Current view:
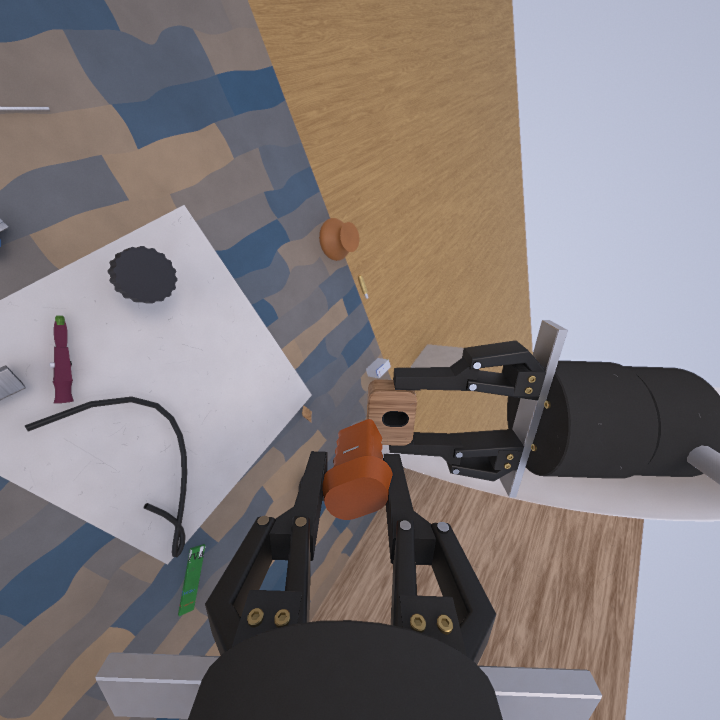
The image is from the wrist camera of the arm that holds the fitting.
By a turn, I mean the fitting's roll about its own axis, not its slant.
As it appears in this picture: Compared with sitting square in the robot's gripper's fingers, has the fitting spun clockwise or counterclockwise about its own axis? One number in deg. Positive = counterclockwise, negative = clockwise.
28
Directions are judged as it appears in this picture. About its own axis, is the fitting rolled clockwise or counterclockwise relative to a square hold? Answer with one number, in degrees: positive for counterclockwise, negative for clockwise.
28
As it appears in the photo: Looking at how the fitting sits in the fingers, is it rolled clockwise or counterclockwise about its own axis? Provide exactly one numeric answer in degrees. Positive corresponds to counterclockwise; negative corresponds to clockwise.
28
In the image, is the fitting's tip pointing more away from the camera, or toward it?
away
